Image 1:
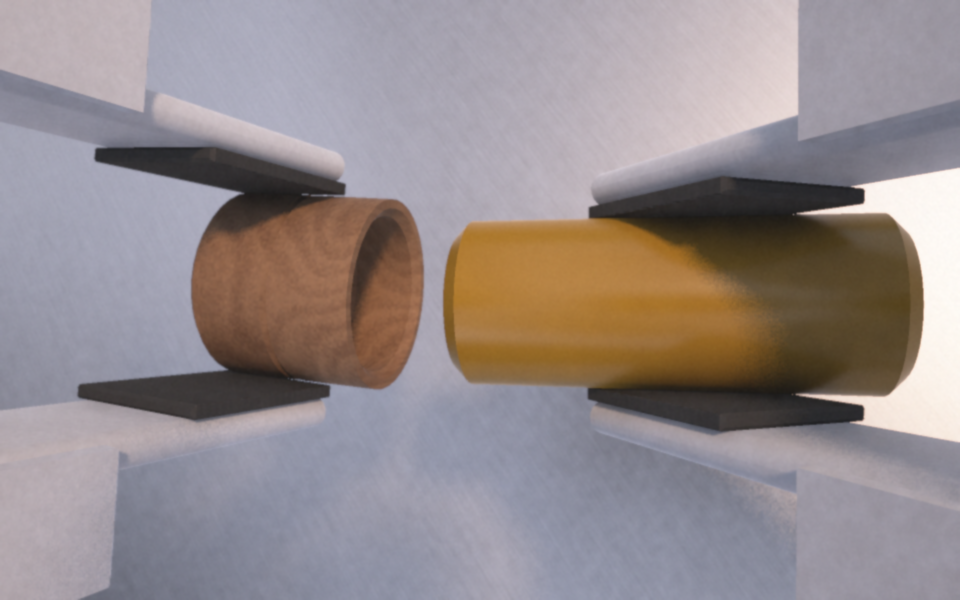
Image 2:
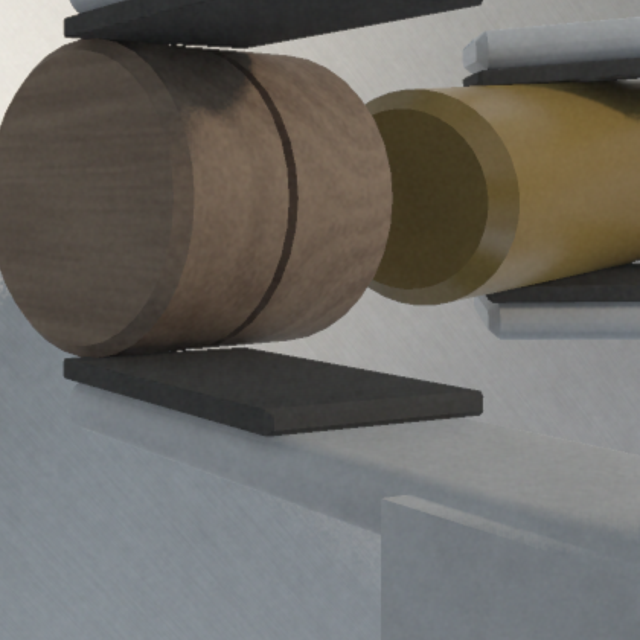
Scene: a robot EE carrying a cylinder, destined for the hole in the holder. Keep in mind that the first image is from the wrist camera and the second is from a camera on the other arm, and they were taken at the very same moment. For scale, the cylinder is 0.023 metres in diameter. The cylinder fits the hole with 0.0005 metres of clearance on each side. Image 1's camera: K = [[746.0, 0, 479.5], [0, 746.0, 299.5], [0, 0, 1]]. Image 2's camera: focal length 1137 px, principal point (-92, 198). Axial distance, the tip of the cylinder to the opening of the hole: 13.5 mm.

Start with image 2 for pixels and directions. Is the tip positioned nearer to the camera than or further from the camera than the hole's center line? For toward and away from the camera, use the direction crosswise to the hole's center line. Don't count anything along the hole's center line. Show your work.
Image 2: tip at (400, 199), hole at (268, 198)
Image 1: tip at (461, 302), hole at (389, 294)
Let g be the gap along the axis, d the offset away from image 2's camera, and s the offset downward in image 2
s ≈ 0.1 mm
In image 2 it looks 13.2 mm out along the axis: 0.67 g - 0.74 d = 13.2
In image 1 it looks 10.2 mm out along the axis: 0.92 g + 0.4 d + 0.01 s = 10.2
Solving: g = 13.5 mm, d = -5.6 mm
Answer: Nearer
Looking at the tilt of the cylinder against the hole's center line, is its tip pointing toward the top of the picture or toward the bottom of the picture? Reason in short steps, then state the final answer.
Tip at (400, 199)
30 mm back along its center line: (551, 179)
If it were straight, that would be at (565, 199)
The difference has a component of 19.5 px toward the top of the picture
At about 8.41 px/mm, that's 19.5 / 8.41 = 2.3 mm
Its tail end leans asin(2.3 / 30) = 4° that way, so its tip points toward the bottom of the picture
Answer: Down
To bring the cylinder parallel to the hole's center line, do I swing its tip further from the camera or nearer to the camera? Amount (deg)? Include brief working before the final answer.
Tip at (400, 199)
30 mm back along its center line: (551, 179)
If it were straight, that would be at (565, 199)
The difference has a component of 12.7 px further from the camera
At about 8.38 px/mm, that's 12.7 / 8.38 = 1.5 mm
Its tail end leans asin(1.5 / 30) = 3° that way, so its tip points nearer to the camera
Answer: Further, 3°
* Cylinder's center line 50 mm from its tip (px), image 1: (842, 304)
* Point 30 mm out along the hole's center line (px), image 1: (582, 311)
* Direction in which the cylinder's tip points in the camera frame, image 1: [-0.97, 0.00, 0.23]
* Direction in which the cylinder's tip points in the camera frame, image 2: [-0.84, 0.08, -0.54]
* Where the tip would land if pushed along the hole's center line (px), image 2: (311, 199)
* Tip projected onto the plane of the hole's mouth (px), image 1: (374, 295)
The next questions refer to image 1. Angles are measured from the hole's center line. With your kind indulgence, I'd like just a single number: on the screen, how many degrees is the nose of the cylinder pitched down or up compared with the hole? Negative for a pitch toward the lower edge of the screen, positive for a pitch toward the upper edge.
-4°
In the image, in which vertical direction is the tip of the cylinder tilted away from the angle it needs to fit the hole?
Down
